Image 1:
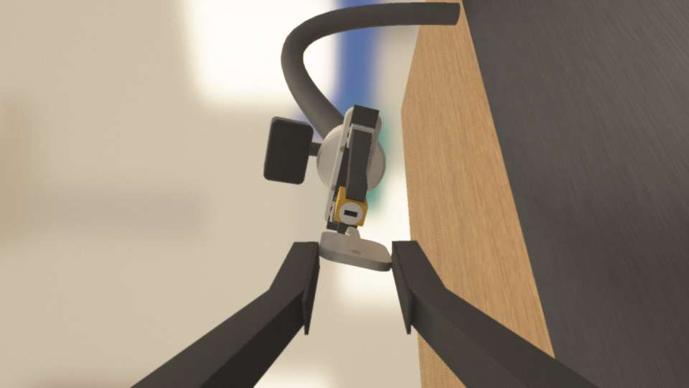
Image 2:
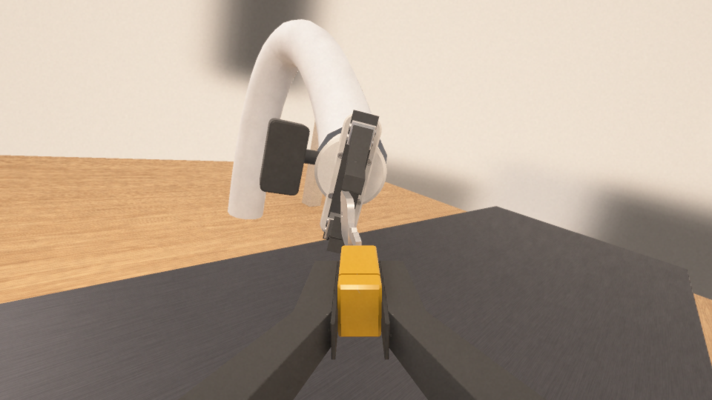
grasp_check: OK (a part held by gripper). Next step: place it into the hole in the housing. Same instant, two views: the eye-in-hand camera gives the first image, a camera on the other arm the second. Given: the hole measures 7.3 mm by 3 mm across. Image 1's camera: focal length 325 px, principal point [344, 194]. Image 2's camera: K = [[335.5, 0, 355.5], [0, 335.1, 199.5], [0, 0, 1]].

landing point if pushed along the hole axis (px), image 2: [359, 267]
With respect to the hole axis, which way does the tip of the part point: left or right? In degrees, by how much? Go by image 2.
right, 10°
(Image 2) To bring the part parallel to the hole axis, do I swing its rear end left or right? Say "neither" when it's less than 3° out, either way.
right
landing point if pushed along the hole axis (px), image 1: [350, 213]
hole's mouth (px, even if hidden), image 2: [358, 267]
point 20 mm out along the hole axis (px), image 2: [358, 245]
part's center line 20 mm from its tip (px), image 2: [351, 227]
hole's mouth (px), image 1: [350, 213]
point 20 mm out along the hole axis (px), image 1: [351, 228]
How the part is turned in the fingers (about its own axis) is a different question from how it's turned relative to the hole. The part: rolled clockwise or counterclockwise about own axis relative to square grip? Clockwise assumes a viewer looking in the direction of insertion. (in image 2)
clockwise
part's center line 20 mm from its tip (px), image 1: [352, 240]
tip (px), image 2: [358, 243]
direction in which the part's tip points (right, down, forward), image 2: [0.17, 0.26, -0.95]
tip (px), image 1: [350, 229]
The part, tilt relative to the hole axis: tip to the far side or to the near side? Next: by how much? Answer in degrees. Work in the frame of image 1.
far side, 9°
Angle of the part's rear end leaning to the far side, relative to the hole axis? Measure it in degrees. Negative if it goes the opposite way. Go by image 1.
-9
